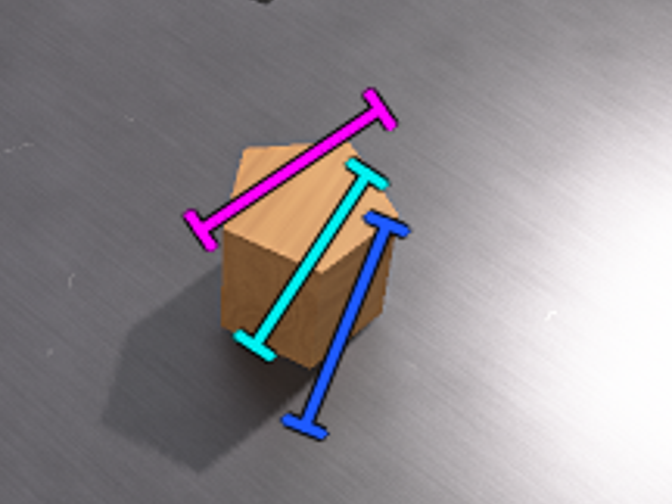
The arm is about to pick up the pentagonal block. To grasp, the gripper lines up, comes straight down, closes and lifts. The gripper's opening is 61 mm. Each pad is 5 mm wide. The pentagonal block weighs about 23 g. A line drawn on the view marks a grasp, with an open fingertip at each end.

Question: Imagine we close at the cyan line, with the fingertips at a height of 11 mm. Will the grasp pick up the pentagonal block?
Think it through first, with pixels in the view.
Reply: Open fingertips: (254, 345) and (367, 173)
Way in: clear.
The fingers overlap it by 27 mm from their tips.
Width at the pads: 37 mm
Once gripped, the pads press on it head-on.
Weight: about 23 g
Center of mass: (302, 251), 3 mm horizontally from the middle of where it's gripped
The pads can hold that.
Answer: Yes.
